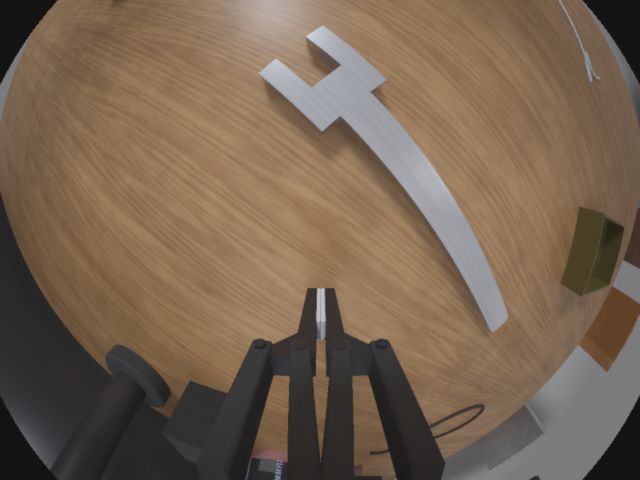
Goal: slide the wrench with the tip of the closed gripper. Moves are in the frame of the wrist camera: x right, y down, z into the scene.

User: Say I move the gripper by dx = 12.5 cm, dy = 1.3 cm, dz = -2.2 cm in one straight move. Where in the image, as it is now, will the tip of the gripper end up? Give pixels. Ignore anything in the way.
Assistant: (514, 308)

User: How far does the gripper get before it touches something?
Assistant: All the way

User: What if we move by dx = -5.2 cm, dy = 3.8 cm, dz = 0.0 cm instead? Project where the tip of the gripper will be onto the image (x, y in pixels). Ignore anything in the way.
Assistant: (238, 350)
